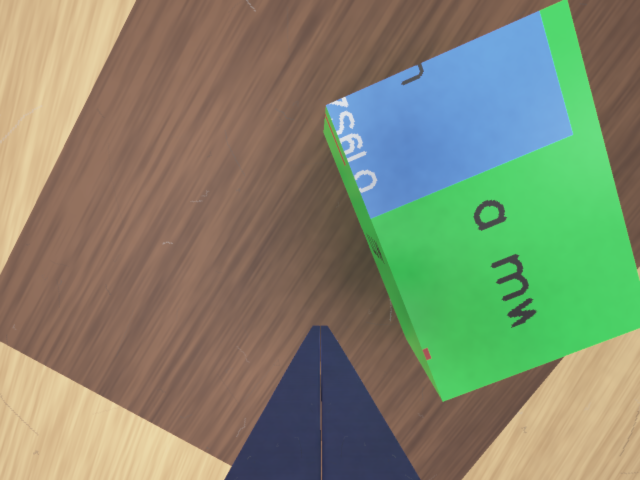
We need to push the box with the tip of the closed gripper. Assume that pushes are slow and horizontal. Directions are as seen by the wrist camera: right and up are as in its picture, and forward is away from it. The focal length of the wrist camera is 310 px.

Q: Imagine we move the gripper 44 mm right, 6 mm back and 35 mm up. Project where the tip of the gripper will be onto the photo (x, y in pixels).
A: [457, 236]

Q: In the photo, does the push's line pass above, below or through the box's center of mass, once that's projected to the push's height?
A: Through it

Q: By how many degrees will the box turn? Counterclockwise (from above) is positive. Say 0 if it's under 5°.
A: 0
